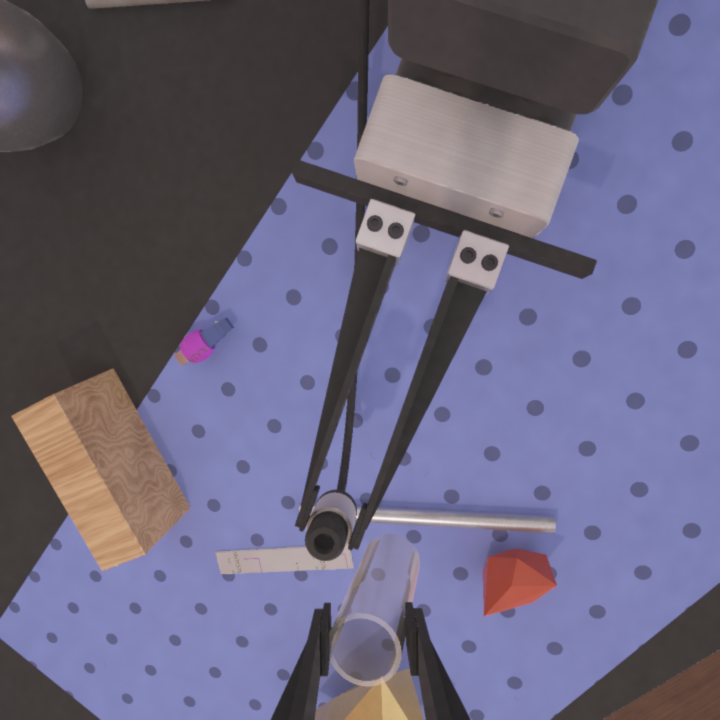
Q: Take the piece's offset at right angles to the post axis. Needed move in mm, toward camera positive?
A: -4.7 mm

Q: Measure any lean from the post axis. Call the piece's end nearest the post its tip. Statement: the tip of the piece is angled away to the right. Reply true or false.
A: true

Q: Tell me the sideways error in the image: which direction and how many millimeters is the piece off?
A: Right, 23.3 mm

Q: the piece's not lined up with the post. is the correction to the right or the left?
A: to the left

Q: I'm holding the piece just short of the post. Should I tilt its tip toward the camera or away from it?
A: Away from the camera.

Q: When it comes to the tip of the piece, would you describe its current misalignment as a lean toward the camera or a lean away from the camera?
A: Toward
